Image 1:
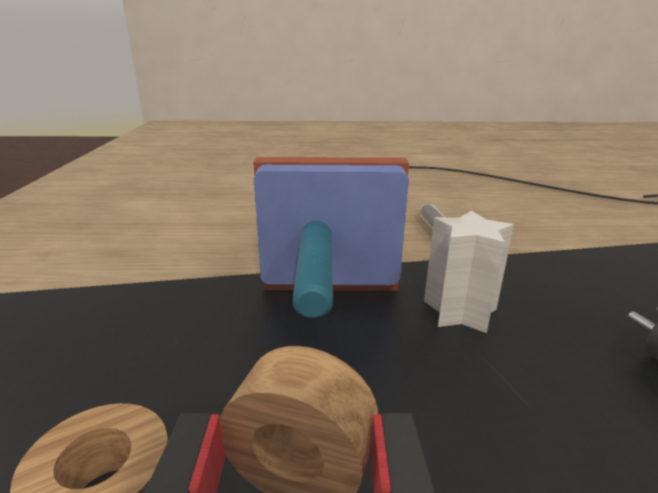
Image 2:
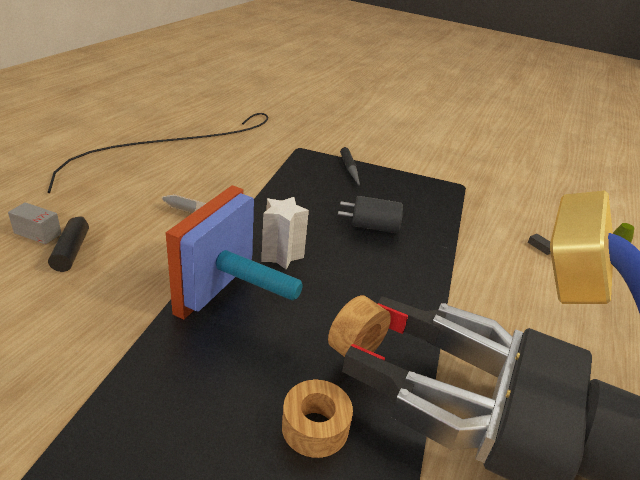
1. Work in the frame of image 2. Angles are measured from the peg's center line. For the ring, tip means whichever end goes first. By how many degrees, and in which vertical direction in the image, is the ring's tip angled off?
12° up

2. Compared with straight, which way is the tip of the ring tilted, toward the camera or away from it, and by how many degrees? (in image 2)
Away from the camera, 13°

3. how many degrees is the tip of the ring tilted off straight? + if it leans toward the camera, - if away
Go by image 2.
-13°

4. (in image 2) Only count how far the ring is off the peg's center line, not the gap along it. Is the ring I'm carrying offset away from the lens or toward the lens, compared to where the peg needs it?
It's offset away from the lens.

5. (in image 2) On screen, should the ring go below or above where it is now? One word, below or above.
above
